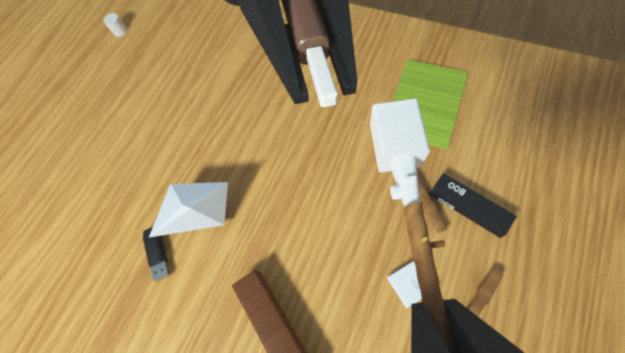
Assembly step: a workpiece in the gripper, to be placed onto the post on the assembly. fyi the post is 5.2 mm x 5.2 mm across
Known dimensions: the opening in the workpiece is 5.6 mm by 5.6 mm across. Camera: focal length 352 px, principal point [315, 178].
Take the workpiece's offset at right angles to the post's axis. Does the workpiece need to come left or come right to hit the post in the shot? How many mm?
Left, 16 mm

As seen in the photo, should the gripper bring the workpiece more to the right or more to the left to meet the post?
It should bring it more to the left.

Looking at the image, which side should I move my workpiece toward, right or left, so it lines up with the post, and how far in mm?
Left, 16 mm

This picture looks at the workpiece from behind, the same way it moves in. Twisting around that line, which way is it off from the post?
Counterclockwise.

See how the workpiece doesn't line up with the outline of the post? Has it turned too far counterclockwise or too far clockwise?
counterclockwise

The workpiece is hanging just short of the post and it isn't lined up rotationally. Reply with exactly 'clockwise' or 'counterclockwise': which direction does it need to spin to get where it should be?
clockwise

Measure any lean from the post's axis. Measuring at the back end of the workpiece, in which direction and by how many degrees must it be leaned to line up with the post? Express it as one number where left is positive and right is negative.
-8.7°

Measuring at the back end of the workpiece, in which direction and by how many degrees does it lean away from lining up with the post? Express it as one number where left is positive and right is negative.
+8.7°

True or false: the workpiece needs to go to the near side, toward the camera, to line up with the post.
True

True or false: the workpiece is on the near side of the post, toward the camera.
False

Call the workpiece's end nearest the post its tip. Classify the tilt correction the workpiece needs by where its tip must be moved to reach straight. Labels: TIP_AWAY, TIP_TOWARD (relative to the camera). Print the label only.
TIP_AWAY
